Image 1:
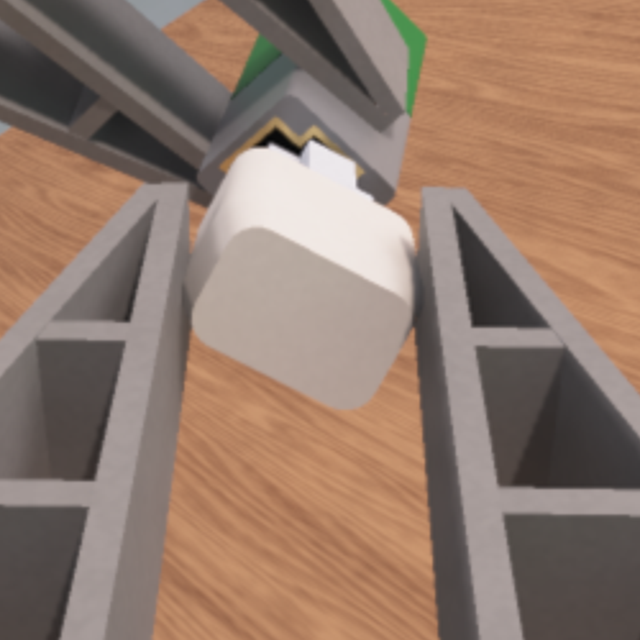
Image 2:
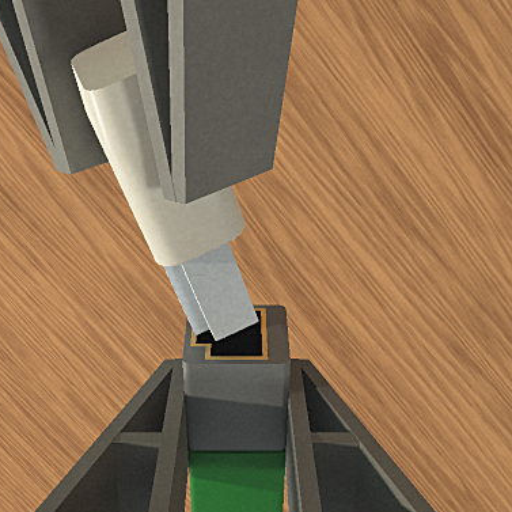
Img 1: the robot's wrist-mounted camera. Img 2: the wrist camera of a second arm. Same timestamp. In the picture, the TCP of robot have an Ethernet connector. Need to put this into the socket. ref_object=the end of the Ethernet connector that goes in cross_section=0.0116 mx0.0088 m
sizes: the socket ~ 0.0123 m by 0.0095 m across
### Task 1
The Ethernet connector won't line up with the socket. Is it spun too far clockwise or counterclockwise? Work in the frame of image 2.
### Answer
It's spun 17° too far counterclockwise.
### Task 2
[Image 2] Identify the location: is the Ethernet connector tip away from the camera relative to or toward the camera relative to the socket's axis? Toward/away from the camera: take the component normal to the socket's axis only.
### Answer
Away
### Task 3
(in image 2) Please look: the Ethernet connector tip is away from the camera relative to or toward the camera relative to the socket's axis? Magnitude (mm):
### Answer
1 mm away
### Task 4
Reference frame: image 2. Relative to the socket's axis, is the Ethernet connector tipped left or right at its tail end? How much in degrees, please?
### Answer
18° left
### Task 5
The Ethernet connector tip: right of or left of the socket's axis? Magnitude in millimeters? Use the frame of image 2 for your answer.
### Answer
1 mm left
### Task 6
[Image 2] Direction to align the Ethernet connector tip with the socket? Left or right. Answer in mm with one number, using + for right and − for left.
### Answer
1
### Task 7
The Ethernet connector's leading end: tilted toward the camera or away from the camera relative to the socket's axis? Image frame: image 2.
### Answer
Away
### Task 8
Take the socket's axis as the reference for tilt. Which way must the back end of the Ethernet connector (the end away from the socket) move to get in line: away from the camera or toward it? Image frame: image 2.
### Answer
Away from the camera
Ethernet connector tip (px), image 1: [306, 198]
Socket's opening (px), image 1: [295, 185]
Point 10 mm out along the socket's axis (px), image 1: [279, 237]
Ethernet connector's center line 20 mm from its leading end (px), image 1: [304, 254]
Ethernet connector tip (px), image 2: [226, 311]
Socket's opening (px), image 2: [236, 332]
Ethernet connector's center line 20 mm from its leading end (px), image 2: [176, 191]
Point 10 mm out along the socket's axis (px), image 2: [236, 271]
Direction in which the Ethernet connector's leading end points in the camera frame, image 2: [0.30, 0.68, 0.67]
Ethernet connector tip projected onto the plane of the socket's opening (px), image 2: [226, 329]
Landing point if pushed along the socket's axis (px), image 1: [310, 182]
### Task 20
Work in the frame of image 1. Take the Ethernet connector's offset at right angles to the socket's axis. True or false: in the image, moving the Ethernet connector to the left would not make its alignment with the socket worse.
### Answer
True
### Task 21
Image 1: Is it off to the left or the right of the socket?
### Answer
right
